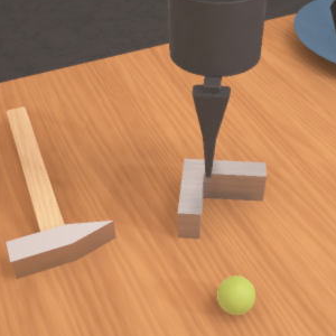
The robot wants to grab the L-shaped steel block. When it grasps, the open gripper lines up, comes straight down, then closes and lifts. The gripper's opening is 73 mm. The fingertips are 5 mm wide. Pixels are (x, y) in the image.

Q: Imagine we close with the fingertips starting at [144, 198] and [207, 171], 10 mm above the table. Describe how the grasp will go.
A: A finger catches its edge, and pushes it aside.
